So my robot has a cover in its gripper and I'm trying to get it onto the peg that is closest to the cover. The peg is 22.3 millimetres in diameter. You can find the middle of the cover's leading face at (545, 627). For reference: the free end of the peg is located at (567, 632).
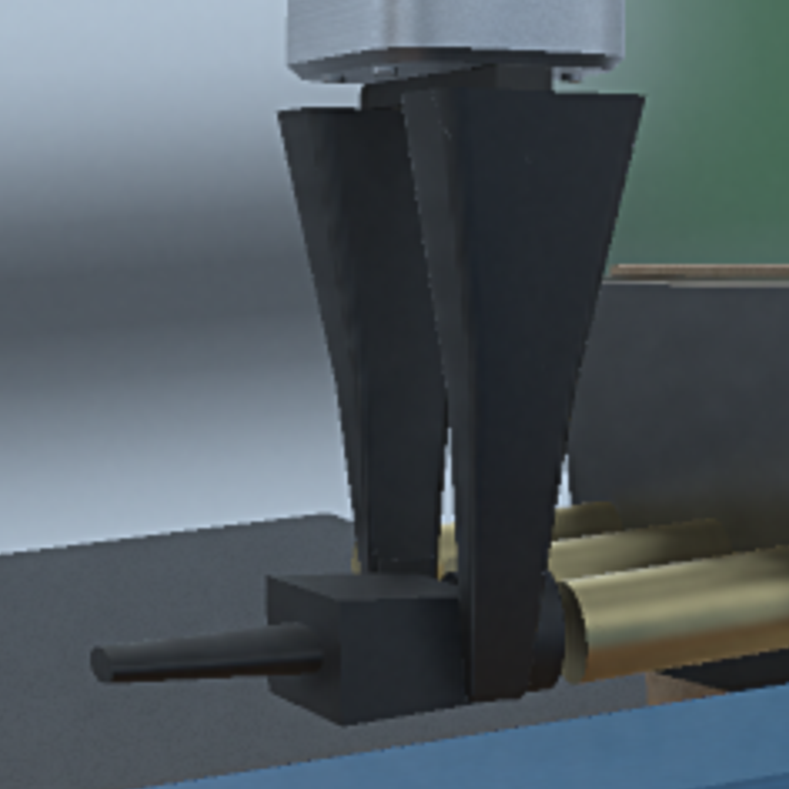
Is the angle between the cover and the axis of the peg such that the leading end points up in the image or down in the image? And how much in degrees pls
4.1° down
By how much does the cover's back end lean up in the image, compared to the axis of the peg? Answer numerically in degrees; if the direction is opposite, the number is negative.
4.1
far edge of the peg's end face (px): (549, 635)
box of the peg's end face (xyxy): [548, 581, 587, 684]
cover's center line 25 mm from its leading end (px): (430, 637)
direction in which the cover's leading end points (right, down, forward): [0.87, -0.02, 0.49]
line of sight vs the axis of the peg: 69.3°
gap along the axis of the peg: 4.9 mm
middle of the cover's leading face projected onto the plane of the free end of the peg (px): (566, 623)
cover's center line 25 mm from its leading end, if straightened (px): (432, 645)
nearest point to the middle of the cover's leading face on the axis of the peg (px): (546, 636)
